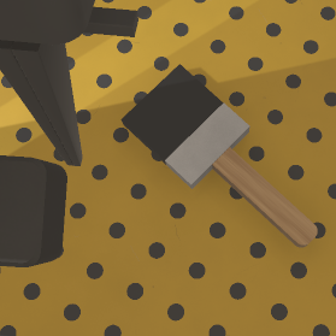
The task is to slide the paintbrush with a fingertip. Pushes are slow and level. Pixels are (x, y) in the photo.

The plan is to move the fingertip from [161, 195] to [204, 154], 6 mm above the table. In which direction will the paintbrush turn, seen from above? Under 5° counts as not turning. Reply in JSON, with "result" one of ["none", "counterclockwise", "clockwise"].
{"result": "none"}
